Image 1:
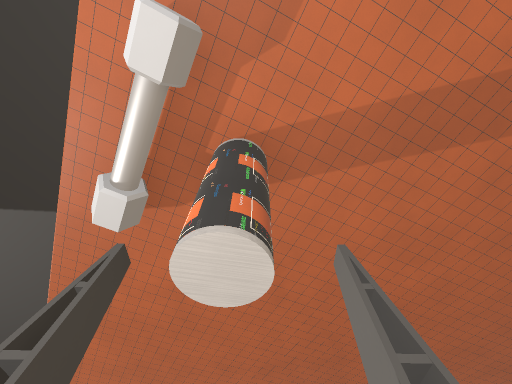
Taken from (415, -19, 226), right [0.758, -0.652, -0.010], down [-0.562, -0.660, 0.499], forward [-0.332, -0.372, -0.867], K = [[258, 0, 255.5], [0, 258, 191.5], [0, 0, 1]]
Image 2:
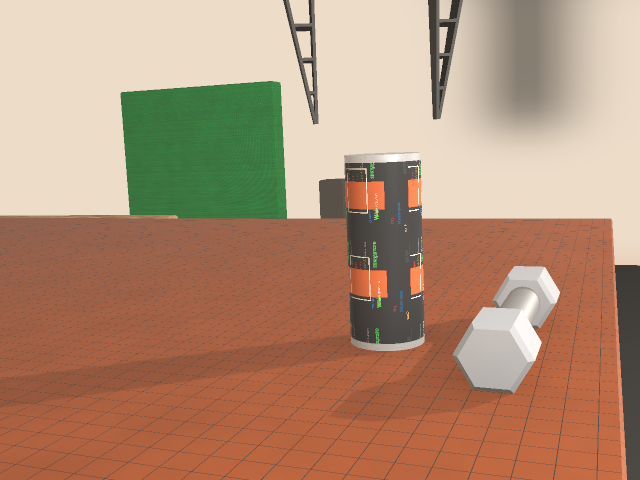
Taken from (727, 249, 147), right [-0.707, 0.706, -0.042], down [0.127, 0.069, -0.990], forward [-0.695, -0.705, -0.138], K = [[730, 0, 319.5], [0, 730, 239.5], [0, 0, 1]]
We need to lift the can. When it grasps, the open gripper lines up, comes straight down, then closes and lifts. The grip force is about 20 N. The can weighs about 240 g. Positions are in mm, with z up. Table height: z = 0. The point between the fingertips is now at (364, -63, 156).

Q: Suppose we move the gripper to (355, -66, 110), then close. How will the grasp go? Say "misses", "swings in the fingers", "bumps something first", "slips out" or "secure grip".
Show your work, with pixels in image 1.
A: Open fingertips: (160, 204) and (301, 204)
Their height above the table: 110 mm
Way in: clear.
The fingers overlap it by 24 mm from their tips.
They meet a corner or a slope.
That's too steep for friction to hold.
Answer: slips out

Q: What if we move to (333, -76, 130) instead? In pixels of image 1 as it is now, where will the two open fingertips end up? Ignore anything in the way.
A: (134, 261) and (283, 262)

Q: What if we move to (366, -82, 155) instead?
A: (173, 276) and (366, 278)

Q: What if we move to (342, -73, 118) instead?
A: (151, 233) and (292, 234)

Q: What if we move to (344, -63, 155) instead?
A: (98, 277) and (291, 278)
